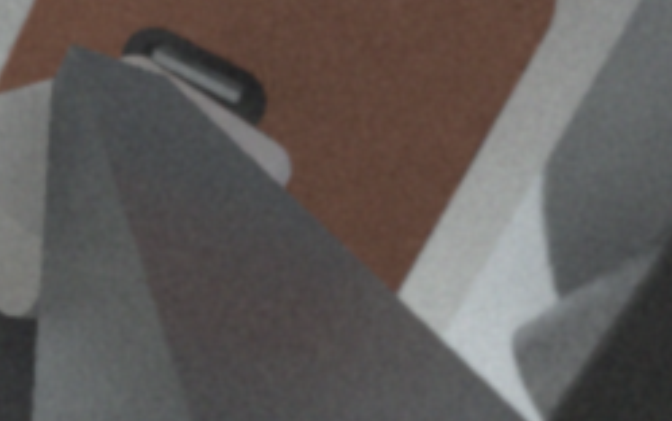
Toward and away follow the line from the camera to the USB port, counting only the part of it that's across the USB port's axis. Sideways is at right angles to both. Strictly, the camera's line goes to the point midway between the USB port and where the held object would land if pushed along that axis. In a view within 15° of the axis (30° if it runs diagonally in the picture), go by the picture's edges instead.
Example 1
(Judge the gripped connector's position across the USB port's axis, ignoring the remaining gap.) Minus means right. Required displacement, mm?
3 mm
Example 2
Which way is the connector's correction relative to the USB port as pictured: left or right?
Left
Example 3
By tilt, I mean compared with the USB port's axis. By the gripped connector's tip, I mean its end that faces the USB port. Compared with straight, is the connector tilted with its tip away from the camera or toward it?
It's tilted with its tip away from the camera.
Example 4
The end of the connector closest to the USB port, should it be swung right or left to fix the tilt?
It should be swung left.
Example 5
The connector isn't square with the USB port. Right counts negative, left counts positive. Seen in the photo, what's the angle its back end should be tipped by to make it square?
-13°
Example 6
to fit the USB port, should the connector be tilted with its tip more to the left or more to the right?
left
